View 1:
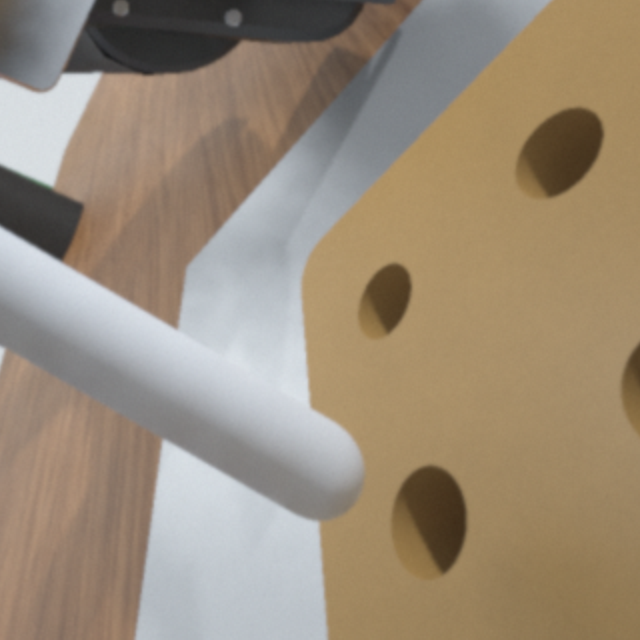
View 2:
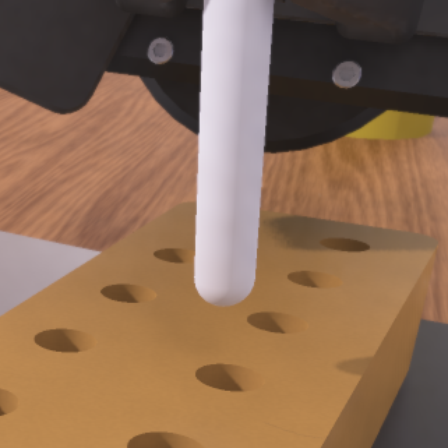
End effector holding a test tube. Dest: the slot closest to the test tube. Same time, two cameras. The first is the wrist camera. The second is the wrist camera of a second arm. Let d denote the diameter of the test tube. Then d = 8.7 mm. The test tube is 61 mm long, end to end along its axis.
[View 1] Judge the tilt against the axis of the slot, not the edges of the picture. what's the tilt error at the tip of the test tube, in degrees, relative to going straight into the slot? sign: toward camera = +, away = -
+2°

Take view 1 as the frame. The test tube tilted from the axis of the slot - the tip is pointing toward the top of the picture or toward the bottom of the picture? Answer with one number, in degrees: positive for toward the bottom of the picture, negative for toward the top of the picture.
8

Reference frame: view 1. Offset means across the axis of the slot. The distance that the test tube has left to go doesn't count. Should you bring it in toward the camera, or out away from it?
Out away from it
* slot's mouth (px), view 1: [426, 520]
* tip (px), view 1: [352, 489]
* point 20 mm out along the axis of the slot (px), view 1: [243, 447]
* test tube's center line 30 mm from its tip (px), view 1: [64, 322]
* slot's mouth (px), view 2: [229, 377]
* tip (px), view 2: [223, 303]
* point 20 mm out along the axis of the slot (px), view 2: [248, 248]
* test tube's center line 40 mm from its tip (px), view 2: [237, 20]
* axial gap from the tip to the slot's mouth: 10.6 mm
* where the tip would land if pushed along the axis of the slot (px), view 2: [213, 368]
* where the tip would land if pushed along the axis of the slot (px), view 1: [453, 529]
